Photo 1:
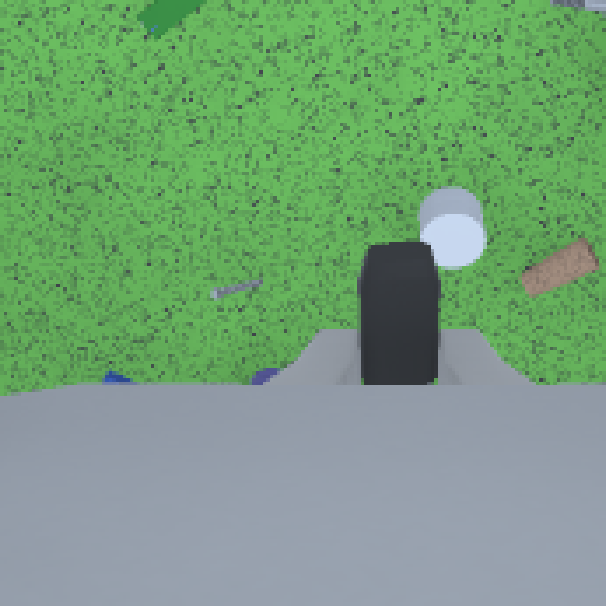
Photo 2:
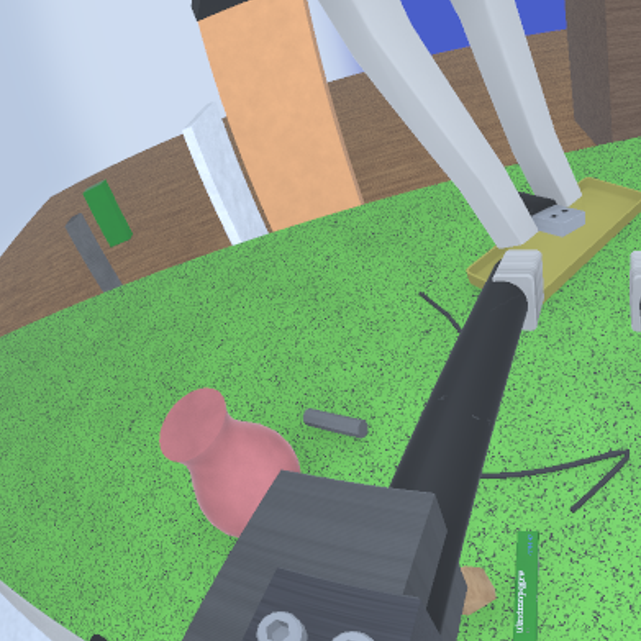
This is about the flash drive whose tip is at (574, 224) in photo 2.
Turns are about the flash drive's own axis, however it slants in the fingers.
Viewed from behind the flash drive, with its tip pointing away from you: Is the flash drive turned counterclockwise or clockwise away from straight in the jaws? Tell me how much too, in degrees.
Counterclockwise, 11°
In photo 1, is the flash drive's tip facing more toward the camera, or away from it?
Away
